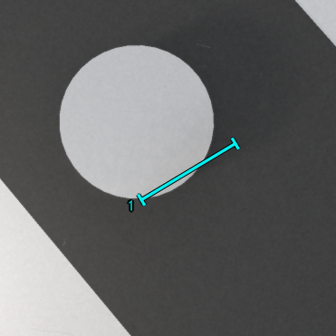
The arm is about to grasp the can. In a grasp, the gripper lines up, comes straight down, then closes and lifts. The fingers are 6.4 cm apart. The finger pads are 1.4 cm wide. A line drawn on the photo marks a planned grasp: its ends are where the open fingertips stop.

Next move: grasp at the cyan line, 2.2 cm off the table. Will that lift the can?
No.
